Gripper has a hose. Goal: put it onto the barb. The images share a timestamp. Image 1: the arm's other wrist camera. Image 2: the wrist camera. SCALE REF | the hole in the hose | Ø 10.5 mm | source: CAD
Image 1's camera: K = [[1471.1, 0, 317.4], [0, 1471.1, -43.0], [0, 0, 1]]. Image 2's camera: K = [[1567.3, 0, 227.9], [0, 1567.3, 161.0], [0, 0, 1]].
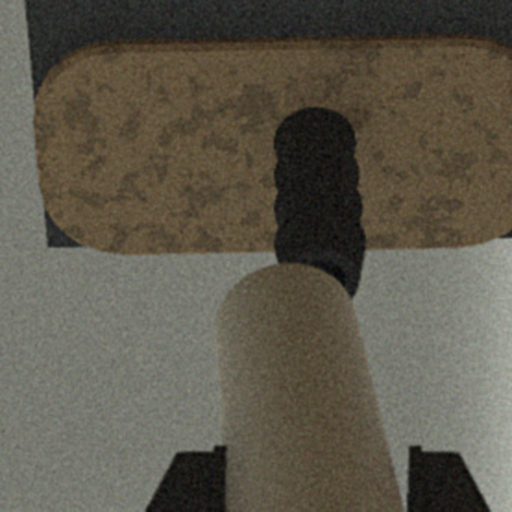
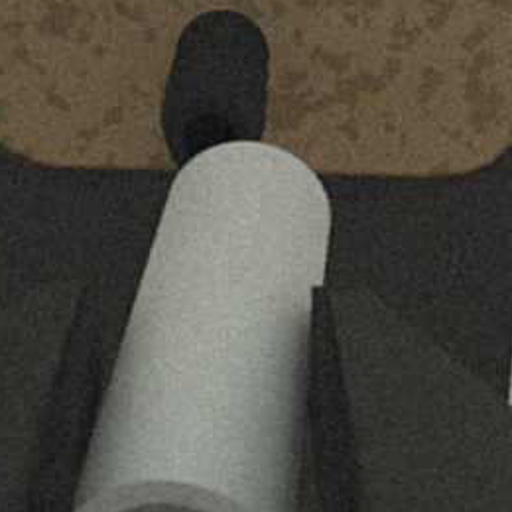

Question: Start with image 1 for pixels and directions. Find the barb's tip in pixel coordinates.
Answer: [322, 280]
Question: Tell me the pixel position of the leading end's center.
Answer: [285, 325]
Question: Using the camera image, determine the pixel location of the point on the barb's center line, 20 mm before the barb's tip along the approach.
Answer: [328, 410]
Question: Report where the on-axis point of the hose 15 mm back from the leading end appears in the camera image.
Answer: [299, 415]
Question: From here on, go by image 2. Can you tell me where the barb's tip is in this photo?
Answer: [209, 139]
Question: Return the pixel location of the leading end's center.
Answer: [248, 213]
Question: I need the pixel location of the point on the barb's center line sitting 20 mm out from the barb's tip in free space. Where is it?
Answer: [197, 221]
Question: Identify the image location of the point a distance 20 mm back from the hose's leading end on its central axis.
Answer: [220, 343]
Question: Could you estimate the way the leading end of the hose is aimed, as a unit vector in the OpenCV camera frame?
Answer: [0.11, -0.45, 0.89]
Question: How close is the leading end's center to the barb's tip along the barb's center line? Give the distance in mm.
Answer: 11 mm
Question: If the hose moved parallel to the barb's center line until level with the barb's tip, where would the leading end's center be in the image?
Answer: [251, 169]
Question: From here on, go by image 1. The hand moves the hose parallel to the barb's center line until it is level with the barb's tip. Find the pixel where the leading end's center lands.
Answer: [284, 259]
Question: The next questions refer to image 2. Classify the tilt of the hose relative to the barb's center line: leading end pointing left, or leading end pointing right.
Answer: Right
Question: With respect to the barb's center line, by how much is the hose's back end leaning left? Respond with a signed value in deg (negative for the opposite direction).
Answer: 4
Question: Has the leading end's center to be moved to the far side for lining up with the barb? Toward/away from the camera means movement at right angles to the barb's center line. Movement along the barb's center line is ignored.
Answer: No
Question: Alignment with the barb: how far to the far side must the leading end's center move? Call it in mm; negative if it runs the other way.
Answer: -2
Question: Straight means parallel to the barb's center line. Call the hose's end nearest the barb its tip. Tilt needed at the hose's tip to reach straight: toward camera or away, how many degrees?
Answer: Away, 7°
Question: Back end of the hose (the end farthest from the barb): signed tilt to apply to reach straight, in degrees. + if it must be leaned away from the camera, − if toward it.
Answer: -7°
